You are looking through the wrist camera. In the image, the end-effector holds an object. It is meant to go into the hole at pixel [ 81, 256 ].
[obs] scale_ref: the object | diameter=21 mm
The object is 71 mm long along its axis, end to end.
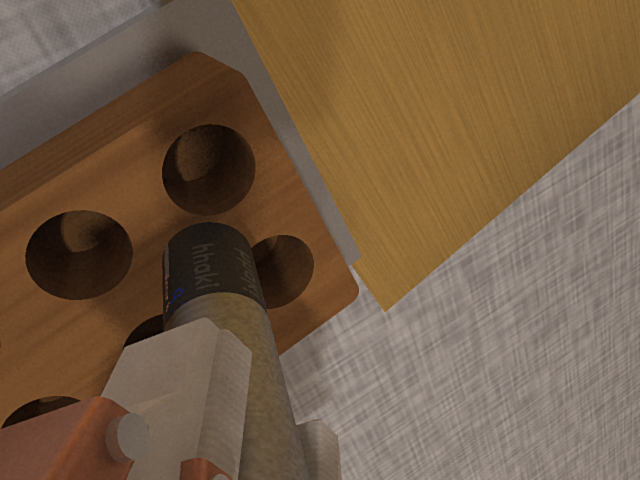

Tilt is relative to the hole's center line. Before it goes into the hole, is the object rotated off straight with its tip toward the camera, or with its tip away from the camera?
It's rotated with its tip toward the camera.

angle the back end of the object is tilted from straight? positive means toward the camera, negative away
-4°

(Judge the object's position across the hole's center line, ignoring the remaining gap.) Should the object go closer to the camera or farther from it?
Closer

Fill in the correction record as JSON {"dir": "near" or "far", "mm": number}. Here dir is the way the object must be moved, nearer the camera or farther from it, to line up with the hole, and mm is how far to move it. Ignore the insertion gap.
{"dir": "near", "mm": 8}

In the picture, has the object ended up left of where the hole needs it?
No

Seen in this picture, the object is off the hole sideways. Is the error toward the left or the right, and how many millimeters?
Toward the right, 26 mm

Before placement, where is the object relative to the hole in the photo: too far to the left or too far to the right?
It's too far to the right.

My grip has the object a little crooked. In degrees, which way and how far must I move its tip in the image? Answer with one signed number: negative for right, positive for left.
13°

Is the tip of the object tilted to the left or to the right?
The tip is tilted to the right.
